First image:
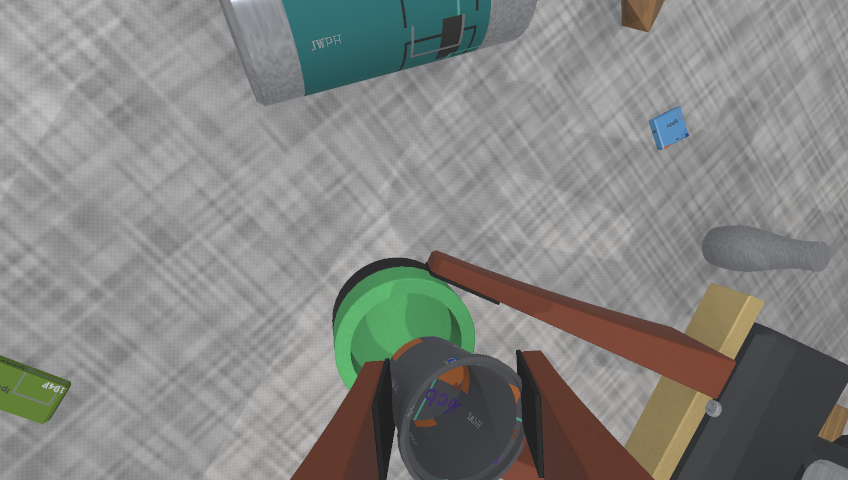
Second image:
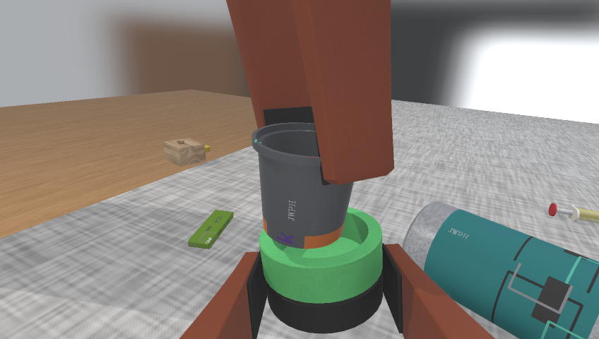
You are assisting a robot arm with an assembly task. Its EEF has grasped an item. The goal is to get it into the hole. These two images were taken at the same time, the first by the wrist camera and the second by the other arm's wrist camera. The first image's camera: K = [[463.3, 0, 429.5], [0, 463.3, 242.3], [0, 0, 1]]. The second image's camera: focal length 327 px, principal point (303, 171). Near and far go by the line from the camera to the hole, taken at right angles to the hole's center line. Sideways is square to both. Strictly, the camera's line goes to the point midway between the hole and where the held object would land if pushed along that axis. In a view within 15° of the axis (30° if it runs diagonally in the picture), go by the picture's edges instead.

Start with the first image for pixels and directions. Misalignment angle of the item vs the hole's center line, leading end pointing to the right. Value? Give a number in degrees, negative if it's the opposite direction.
-9
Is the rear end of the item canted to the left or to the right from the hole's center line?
right
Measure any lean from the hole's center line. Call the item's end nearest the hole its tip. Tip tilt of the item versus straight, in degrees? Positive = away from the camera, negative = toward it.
+3°
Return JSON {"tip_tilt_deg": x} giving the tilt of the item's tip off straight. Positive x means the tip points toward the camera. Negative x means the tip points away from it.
{"tip_tilt_deg": -3}
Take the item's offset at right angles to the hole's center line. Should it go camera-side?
Yes.
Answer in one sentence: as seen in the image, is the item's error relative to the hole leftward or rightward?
Its error is rightward.
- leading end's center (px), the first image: (425, 379)
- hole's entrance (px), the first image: (407, 347)
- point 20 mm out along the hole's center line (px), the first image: (423, 384)
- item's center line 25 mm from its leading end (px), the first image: (464, 422)
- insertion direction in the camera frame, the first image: [-0.23, -0.22, 0.95]
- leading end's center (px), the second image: (303, 224)
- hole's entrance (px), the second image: (319, 230)
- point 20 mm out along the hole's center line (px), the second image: (314, 171)
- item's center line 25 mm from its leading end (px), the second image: (309, 145)
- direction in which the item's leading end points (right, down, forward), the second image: [-0.07, 0.92, 0.39]
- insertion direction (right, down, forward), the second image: [0.09, 0.94, 0.32]
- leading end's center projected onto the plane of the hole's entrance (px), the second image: (304, 241)
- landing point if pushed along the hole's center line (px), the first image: (420, 369)
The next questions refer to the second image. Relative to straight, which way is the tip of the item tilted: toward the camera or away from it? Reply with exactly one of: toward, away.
away
